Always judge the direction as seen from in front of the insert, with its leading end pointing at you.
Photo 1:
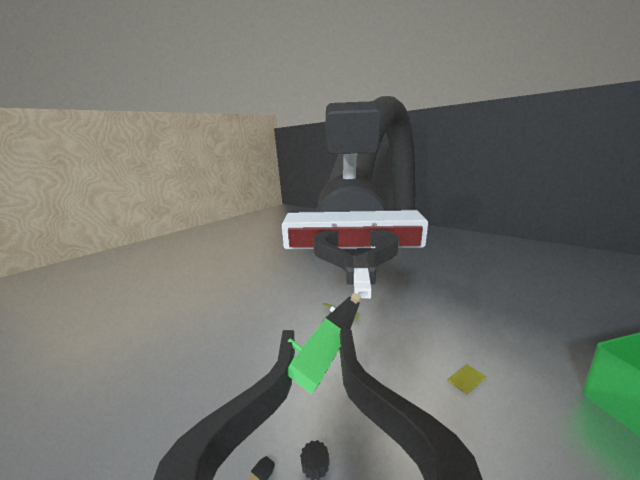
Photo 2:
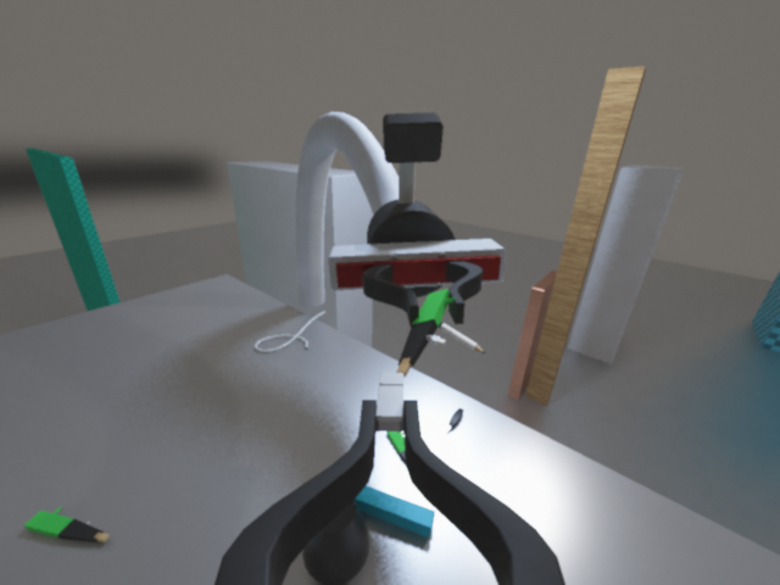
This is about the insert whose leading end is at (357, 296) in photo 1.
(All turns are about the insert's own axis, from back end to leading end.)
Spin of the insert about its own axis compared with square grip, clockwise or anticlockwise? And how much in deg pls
Anticlockwise, 26.7°
